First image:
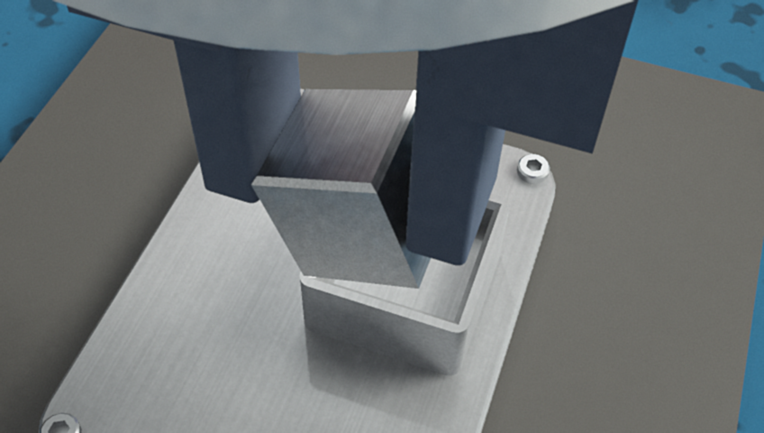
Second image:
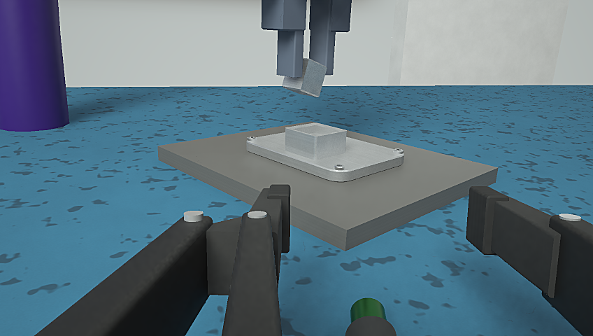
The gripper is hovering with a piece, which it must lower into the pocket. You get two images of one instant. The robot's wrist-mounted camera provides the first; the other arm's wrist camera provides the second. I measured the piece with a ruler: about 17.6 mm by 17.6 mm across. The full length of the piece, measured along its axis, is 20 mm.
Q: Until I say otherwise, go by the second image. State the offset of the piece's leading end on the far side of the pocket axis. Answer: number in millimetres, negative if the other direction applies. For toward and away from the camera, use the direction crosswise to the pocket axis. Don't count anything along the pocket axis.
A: +10.3

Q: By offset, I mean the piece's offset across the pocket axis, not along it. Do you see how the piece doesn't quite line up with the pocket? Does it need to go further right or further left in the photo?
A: It needs to go further right.

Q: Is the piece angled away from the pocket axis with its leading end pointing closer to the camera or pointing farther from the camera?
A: Closer

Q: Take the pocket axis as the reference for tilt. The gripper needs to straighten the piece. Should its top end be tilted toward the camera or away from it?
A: toward

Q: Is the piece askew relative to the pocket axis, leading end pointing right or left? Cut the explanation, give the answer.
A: Left

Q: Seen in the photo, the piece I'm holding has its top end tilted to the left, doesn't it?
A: No
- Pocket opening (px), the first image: [407, 239]
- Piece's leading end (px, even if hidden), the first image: [383, 235]
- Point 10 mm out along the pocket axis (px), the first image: [410, 203]
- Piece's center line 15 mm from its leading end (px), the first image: [349, 162]
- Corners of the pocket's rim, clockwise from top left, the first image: [366, 169], [494, 206], [454, 317], [315, 274]
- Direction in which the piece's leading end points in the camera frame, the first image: [0.29, 0.65, 0.70]
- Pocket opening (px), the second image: [316, 129]
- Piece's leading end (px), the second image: [300, 92]
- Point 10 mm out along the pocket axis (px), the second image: [316, 113]
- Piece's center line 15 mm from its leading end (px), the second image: [306, 69]
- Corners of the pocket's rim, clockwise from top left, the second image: [289, 128], [315, 123], [342, 130], [316, 135]
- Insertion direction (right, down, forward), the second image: [-0.04, 0.95, 0.30]
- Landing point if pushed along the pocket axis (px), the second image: [298, 124]
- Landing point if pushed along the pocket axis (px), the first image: [380, 313]

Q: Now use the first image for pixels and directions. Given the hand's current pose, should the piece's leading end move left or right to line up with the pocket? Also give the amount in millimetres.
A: 3.8 mm right

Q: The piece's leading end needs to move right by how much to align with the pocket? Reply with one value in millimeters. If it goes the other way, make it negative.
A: +3.8
